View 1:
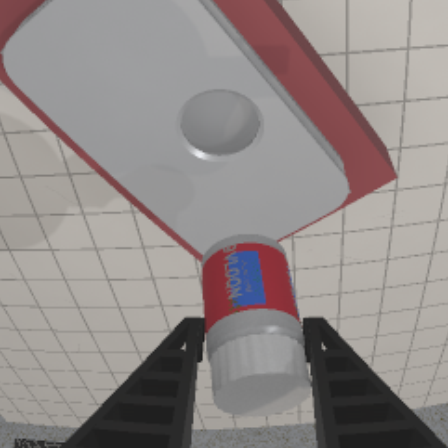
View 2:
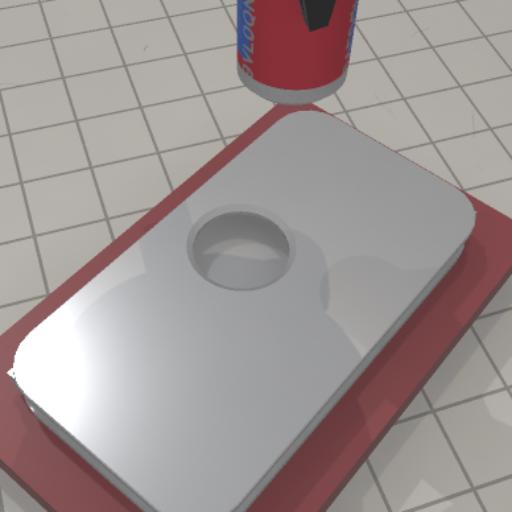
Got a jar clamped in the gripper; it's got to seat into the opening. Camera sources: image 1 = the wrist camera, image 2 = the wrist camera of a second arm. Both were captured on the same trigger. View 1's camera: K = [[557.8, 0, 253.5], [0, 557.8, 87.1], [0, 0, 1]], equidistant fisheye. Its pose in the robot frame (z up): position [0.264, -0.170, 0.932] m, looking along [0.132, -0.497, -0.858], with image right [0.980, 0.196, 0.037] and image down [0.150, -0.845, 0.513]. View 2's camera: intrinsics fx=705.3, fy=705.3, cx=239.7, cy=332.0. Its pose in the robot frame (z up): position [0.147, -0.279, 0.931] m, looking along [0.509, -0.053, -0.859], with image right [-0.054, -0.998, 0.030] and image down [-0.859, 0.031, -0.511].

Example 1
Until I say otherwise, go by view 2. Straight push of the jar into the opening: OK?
Not yet. Tilt the jar's rear end 4 deg nearer to the camera, pivoting on its leading end. Move the jar 9.9 mm to the left and 11.5 mm nearer to the camera. Then guide it straight in.
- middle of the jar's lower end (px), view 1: x=243, y=259
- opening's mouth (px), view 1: x=220, y=127
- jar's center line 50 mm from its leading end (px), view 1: x=262, y=395
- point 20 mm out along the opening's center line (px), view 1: x=219, y=159
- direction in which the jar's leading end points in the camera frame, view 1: [-0.11, -0.51, 0.85]
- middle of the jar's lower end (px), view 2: x=291, y=75
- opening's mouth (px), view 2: x=241, y=245
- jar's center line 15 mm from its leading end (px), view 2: x=295, y=19
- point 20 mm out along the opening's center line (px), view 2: x=243, y=202
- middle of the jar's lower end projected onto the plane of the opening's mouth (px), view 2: x=275, y=219
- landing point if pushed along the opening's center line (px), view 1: x=240, y=153
